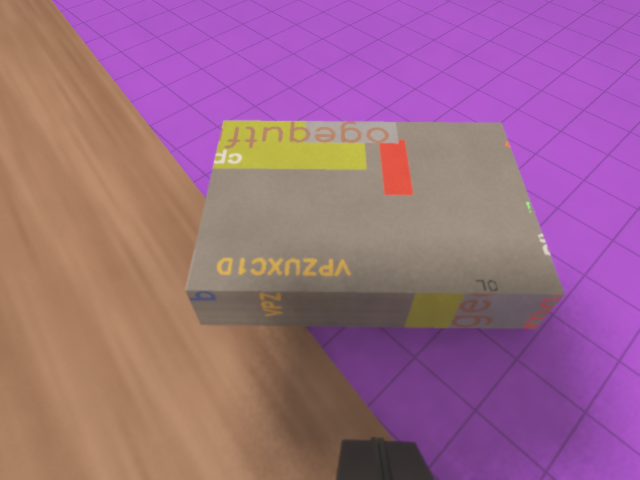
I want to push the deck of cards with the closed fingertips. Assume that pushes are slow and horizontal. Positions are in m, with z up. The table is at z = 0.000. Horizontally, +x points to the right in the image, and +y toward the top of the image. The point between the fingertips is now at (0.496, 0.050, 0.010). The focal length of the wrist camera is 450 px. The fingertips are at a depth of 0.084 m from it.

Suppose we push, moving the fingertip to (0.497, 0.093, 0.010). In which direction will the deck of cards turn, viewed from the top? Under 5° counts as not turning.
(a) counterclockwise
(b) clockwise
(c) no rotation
c

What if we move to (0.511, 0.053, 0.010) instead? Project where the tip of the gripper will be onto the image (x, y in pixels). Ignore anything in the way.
(451, 440)

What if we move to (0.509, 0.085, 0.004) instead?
(414, 308)
